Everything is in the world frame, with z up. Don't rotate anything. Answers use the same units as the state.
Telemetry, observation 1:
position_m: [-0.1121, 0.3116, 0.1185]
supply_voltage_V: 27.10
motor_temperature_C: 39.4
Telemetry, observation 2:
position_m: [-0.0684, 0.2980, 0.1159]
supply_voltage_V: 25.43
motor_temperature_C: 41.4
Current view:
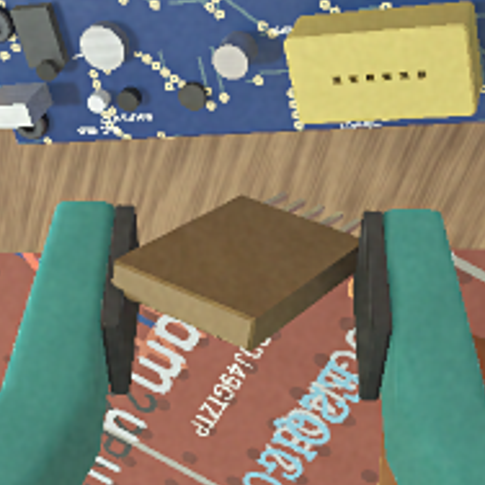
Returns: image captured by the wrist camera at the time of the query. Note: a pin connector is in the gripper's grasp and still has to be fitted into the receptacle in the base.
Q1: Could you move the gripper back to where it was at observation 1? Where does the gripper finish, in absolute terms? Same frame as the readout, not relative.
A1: [-0.1121, 0.3116, 0.1185]
